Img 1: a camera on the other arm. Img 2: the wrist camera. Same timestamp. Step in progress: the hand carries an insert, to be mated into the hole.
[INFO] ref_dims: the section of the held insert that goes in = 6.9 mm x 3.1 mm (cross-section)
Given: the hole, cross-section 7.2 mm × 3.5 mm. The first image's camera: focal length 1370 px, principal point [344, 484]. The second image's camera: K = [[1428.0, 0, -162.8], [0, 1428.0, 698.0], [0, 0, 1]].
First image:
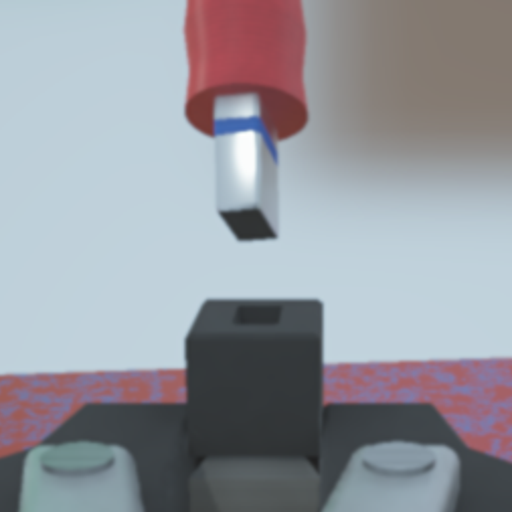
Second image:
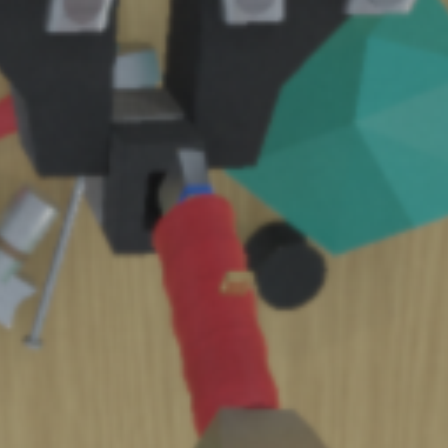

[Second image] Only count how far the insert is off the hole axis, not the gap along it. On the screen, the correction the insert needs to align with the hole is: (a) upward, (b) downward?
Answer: (b) downward

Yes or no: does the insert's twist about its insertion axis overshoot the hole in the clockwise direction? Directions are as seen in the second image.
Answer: Yes

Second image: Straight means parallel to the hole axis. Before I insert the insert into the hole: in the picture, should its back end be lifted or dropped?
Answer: Lifted

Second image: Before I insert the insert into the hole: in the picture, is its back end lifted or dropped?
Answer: Dropped

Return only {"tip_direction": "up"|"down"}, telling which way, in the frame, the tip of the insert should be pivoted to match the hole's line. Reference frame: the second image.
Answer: {"tip_direction": "down"}
